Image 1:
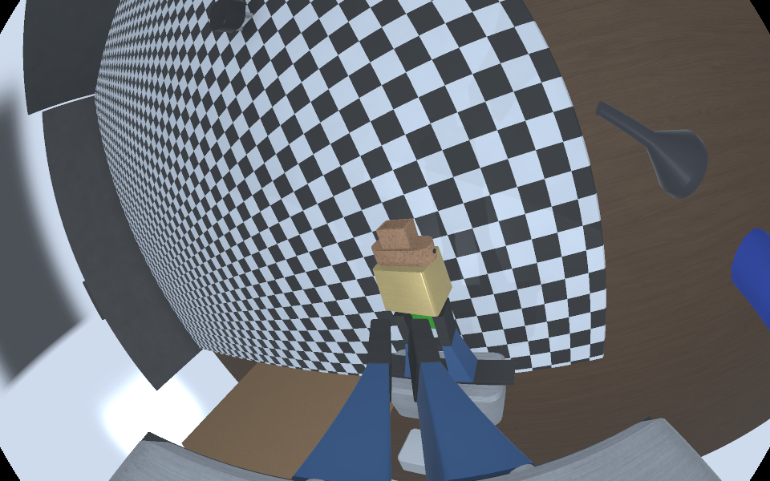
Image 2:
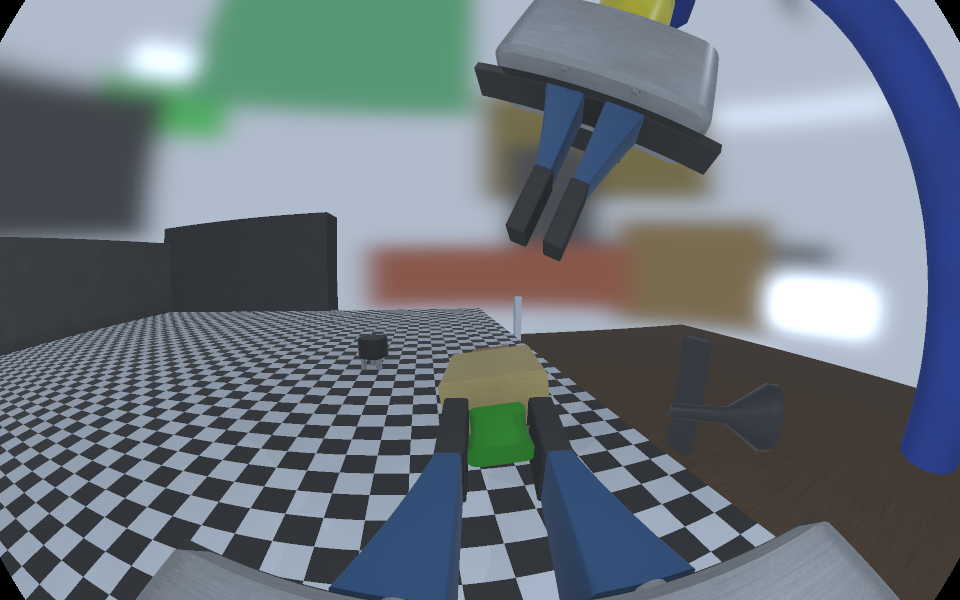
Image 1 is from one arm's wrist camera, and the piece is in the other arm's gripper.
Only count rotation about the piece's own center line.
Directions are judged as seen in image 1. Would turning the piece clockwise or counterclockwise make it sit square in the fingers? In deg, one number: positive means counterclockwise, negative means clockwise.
+8
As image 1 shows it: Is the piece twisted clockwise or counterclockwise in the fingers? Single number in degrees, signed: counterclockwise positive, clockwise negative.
-8
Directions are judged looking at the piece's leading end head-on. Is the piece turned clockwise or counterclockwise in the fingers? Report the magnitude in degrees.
8° clockwise
